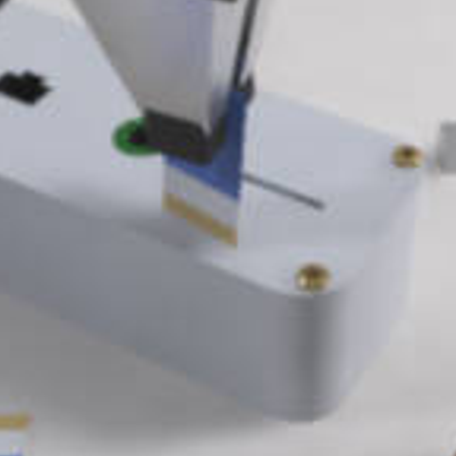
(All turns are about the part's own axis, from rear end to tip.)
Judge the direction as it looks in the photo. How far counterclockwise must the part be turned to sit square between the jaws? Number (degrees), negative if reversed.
17
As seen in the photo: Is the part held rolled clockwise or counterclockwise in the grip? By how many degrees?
17° clockwise
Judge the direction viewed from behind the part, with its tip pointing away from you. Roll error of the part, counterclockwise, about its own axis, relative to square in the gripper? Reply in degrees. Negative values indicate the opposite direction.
-17
